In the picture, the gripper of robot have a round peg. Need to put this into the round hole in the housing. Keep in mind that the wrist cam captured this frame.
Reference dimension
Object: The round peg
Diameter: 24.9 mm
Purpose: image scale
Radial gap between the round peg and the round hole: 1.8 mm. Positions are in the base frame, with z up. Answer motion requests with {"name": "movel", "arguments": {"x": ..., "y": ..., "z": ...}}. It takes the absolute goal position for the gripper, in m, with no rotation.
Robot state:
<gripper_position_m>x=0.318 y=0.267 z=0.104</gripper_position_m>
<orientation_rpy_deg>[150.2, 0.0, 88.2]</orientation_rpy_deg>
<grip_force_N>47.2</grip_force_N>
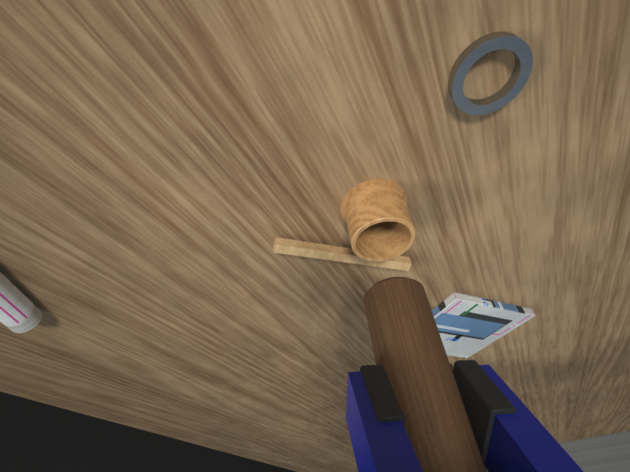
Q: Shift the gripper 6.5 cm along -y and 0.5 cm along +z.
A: {"name": "movel", "arguments": {"x": 0.318, "y": 0.202, "z": 0.109}}
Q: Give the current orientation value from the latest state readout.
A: [150.2, 0.0, 88.2]
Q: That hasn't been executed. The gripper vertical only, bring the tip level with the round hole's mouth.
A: {"name": "movel", "arguments": {"x": 0.318, "y": 0.267, "z": 0.066}}
